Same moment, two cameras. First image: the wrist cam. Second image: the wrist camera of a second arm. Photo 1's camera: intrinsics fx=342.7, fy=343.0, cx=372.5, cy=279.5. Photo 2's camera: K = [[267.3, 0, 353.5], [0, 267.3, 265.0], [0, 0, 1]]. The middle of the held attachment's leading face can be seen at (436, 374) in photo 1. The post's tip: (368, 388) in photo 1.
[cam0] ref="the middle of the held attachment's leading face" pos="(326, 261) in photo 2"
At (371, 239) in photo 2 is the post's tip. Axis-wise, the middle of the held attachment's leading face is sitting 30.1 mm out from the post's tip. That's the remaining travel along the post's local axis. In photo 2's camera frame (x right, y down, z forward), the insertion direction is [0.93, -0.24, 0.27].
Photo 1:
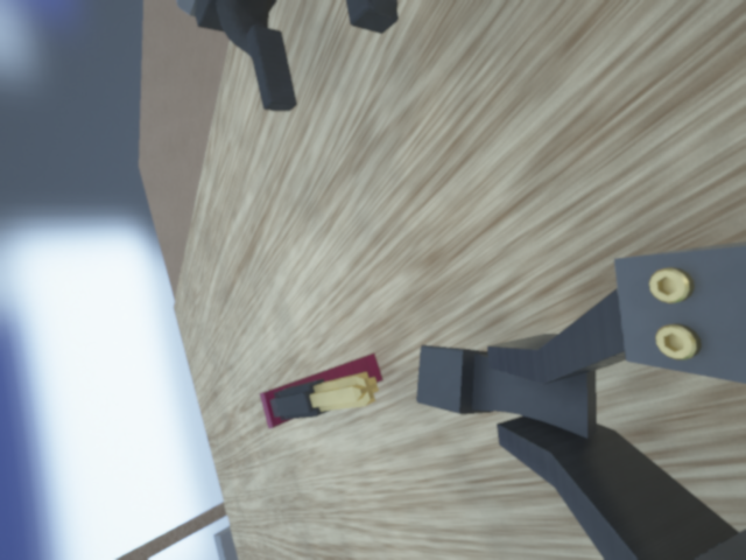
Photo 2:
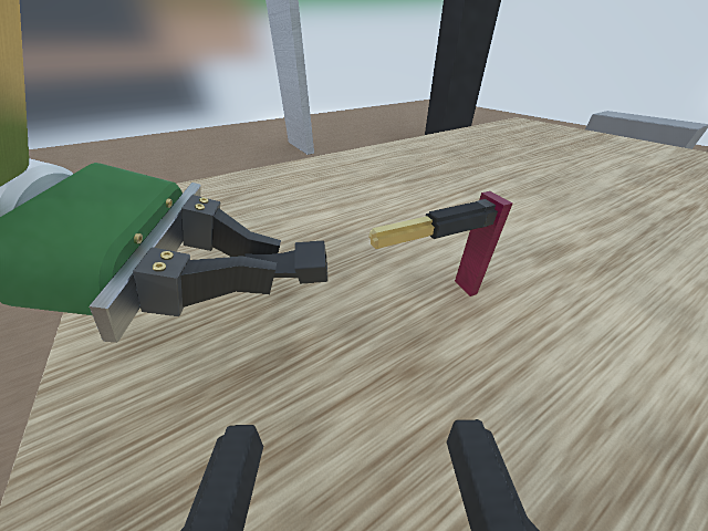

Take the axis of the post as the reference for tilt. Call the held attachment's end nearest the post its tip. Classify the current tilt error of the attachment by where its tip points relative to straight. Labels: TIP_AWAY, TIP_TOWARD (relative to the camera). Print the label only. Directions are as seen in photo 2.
TIP_TOWARD
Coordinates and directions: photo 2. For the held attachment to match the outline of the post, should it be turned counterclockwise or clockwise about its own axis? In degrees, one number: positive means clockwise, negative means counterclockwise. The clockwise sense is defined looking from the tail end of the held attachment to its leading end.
-19
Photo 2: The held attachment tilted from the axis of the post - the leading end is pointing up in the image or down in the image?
Down
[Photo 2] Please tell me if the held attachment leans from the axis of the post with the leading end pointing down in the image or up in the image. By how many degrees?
9° down
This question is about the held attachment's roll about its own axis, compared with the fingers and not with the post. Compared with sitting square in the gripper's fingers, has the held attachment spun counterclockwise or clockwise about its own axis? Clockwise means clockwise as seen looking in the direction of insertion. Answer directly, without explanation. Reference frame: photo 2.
Clockwise
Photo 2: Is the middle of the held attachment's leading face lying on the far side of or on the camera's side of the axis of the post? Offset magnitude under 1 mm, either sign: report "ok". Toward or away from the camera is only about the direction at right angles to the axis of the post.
Far side
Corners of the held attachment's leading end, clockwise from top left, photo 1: (419, 344), (454, 348), (451, 402), (415, 403)
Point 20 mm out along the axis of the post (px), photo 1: (399, 382)
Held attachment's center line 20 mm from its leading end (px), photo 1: (485, 382)
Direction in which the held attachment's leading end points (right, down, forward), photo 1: [-0.65, 0.08, 0.76]
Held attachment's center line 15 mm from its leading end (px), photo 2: (302, 263)
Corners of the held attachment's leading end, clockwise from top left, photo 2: (324, 239), (326, 256), (328, 282), (325, 266)
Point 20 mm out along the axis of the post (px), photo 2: (341, 246)
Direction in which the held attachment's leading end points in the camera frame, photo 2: [1.00, -0.08, 0.05]
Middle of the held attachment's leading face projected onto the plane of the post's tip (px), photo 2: (370, 250)
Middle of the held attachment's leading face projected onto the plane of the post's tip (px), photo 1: (386, 383)
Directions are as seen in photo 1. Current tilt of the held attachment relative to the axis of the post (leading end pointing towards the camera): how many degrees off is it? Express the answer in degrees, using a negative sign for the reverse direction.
4
